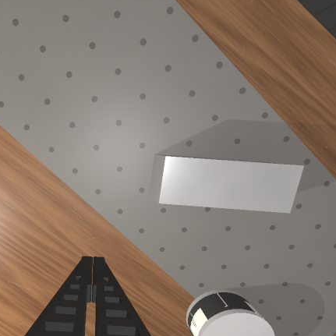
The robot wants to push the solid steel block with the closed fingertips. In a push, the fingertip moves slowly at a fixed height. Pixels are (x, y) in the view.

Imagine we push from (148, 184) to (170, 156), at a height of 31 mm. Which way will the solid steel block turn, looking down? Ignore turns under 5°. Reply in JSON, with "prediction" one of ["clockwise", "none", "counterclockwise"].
{"prediction": "clockwise"}
